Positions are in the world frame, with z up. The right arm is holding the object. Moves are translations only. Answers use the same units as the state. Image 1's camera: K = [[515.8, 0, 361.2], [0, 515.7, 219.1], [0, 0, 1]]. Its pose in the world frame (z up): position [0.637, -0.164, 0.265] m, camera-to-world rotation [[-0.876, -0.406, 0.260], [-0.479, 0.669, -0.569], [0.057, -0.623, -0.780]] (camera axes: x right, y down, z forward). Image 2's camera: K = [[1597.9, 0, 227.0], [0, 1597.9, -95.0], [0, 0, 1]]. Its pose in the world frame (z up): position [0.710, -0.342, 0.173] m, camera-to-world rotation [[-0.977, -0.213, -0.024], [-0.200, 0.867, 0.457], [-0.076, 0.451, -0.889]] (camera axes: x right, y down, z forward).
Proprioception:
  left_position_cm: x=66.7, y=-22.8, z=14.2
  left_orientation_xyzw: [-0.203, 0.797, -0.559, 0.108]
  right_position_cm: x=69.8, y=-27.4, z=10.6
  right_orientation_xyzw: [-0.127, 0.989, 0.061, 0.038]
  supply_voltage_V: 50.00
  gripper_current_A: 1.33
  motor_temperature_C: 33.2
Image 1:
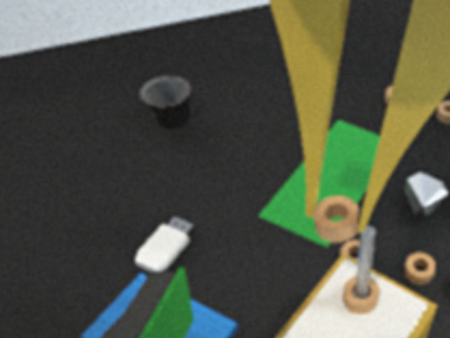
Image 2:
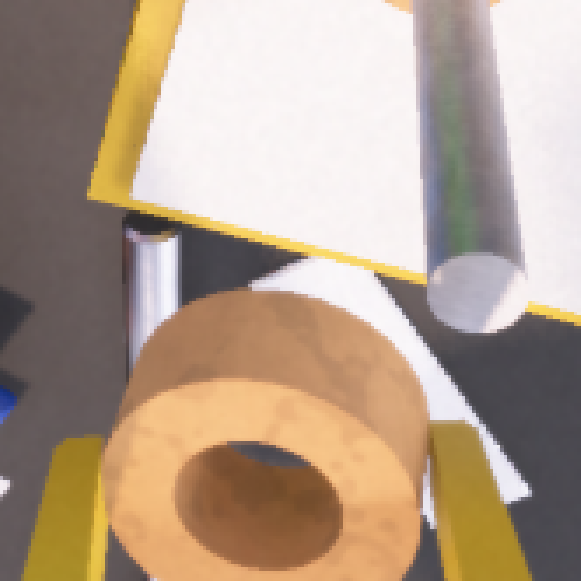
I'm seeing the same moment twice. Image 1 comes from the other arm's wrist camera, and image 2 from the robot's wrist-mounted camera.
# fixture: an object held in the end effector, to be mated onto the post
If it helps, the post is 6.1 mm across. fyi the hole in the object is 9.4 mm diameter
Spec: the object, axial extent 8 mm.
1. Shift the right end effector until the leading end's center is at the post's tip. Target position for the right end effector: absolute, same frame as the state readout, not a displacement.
x=68.8, y=-28.1, z=10.1
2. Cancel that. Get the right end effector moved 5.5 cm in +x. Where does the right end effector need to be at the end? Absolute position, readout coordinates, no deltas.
x=75.3, y=-27.4, z=10.6
